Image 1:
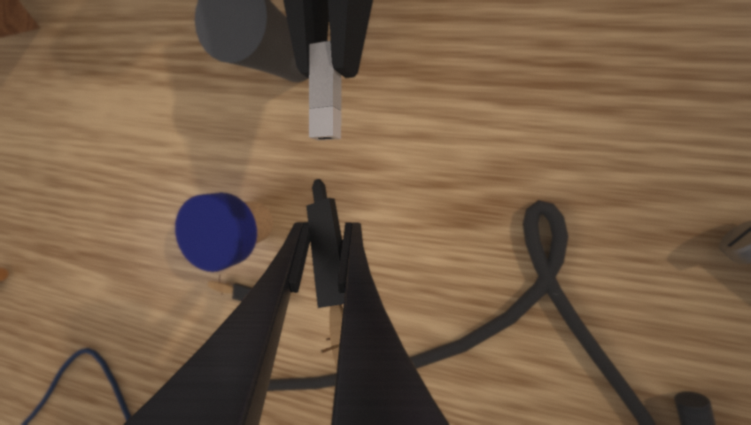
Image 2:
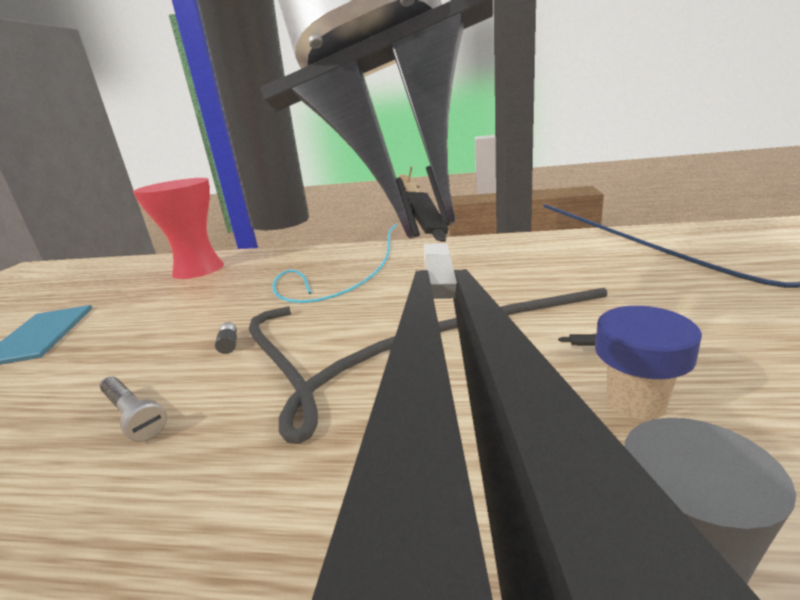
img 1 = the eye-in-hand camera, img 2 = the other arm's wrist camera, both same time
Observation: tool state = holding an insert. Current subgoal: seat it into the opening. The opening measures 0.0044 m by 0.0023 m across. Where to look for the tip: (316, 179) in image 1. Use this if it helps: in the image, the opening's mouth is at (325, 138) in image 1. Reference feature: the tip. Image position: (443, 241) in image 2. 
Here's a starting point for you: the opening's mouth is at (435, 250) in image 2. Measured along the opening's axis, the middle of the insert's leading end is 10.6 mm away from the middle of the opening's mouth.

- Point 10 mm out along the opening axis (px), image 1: (325, 176)
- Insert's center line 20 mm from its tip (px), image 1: (327, 252)
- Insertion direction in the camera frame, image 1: [0.01, -1.00, -0.02]
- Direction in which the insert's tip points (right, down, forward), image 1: [-0.17, -0.97, 0.19]
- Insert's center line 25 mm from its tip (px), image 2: (421, 205)
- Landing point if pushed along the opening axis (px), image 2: (446, 255)
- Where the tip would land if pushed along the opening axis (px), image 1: (317, 140)

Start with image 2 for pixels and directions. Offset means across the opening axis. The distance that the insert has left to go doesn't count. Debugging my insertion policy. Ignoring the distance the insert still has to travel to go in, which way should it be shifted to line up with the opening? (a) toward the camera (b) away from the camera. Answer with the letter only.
a

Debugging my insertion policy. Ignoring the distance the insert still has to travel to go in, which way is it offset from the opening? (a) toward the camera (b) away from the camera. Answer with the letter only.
b

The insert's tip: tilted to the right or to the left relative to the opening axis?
Right

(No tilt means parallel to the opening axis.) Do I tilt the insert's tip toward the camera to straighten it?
Yes.

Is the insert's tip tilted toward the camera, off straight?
No.

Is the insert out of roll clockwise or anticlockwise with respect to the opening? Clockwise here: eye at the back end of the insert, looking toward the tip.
Anticlockwise
